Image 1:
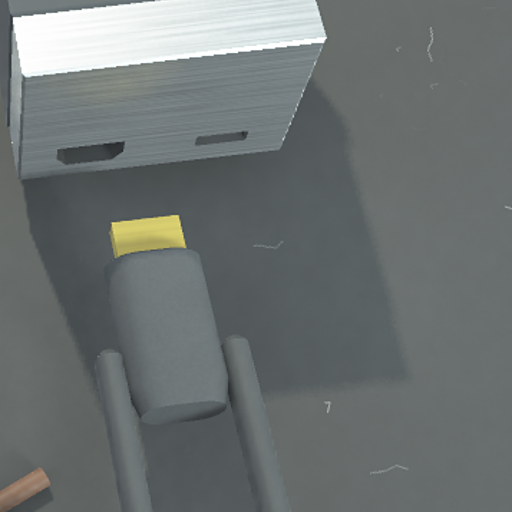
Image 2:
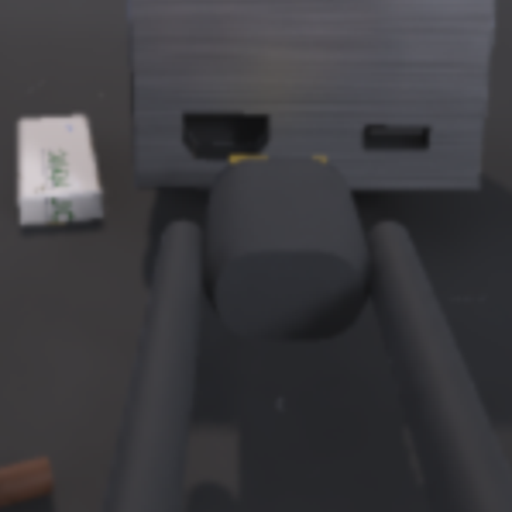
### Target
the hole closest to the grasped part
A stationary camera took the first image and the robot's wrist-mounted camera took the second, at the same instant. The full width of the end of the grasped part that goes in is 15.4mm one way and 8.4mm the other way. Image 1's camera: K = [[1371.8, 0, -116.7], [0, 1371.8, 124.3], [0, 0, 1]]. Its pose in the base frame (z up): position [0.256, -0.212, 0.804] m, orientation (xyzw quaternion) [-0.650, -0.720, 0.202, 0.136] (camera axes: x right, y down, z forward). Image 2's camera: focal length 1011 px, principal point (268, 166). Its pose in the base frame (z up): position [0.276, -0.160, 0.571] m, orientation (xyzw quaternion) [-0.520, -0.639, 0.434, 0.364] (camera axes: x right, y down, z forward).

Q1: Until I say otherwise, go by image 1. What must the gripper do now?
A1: Tilt the grasped part's back end 4 deg away from the camera, pivoting on its tip. Move the grasped part 8.7 mm left and 2.0 mm toward the camera. Then guide it straight in.
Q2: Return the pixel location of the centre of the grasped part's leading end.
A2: (143, 226)
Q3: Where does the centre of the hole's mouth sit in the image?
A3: (90, 153)
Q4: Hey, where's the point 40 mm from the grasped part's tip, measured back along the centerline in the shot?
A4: (178, 390)
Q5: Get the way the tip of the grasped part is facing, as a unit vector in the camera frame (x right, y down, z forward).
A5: [-0.09, -0.84, 0.53]
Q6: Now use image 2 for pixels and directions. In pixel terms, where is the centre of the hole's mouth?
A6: (225, 136)
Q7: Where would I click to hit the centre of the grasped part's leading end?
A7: (277, 180)
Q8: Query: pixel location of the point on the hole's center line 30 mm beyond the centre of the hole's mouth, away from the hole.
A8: (221, 201)
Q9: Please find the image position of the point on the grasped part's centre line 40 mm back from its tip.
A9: (288, 279)
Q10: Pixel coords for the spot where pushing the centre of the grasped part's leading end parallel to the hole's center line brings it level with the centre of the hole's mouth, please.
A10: (274, 140)
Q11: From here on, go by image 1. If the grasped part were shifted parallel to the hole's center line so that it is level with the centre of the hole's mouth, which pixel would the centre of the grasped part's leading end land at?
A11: (127, 150)
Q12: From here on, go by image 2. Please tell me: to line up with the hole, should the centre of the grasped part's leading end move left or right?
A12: Left
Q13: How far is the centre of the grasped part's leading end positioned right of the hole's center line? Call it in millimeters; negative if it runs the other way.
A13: 8.9
